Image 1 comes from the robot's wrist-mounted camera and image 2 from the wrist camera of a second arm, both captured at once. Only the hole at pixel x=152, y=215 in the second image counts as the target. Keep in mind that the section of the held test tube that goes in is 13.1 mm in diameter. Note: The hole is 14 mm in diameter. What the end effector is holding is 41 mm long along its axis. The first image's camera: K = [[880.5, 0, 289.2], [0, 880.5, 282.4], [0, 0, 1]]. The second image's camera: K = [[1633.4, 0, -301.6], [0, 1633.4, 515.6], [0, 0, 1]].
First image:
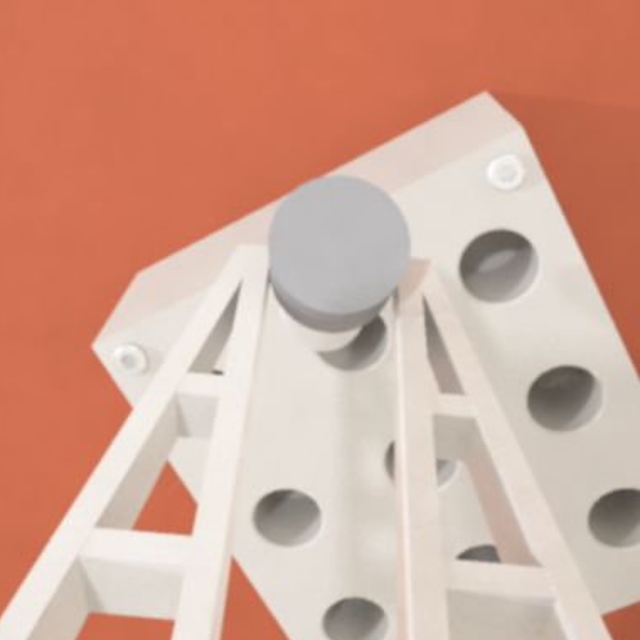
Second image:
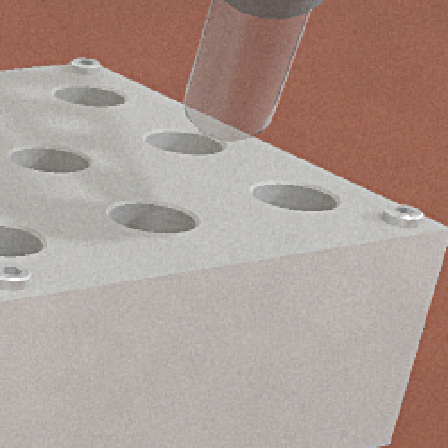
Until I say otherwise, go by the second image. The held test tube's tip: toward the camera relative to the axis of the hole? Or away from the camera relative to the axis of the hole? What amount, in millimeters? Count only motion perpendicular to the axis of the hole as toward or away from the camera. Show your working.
The second image: tip at (227, 109), hole at (152, 215)
The first image: tip at (322, 310), hole at (350, 338)
Let g be the gap along the axis, d the offset away from the second image's camera, and s the offset to the right in the second image
s ≈ 8.0 mm
In the second image it looks 16.7 mm out along the axis: 0.94 g + 0.34 d - 0.01 s = 16.7
In the first image it looks -4.5 mm out along the axis: 0.41 g + 0.88 d - 0.24 s = -4.5
Solving: g = 22.7 mm, d = -13.5 mm
Answer: toward, 13.5 mm

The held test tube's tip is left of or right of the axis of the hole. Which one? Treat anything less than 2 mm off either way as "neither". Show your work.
Tip at (227, 109), hole at (152, 215)
Gap along the axis ≈ 22.6 mm
Pushed straight in, it lands at (198, 252)
Its miss has a component of 51.8 px right
Scale that way ≈ 6.48 px/mm
Offset = 51.8 / 6.48 = 8.0 mm
Answer: right

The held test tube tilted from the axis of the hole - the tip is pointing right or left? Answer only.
left

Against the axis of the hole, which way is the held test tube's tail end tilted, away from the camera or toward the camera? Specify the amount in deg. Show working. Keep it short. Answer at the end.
If it were straight, the held test tube would be seen about 74° from end-on
It's seen about 41° from end-on
Its tail end leans 74 - 41 = 33° toward the camera, so its tip points away from the camera
Answer: toward, 33°

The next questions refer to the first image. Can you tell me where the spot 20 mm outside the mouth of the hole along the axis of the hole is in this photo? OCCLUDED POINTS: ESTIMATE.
(351, 389)

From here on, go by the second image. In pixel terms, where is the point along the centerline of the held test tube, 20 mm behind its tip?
(258, 13)

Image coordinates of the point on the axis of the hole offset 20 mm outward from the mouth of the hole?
(175, 95)

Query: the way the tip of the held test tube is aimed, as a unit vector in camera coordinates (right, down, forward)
[0.08, 0.44, 0.89]

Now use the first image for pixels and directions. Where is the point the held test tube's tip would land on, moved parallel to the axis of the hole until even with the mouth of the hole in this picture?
(325, 261)

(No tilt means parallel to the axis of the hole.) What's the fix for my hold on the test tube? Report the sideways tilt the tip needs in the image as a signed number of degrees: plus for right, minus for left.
3°

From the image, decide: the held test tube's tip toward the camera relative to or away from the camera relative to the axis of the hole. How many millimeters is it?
toward, 14.9 mm

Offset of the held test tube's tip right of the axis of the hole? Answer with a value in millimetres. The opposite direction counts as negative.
-4.8

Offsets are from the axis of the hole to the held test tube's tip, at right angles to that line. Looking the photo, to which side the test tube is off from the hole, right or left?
Left
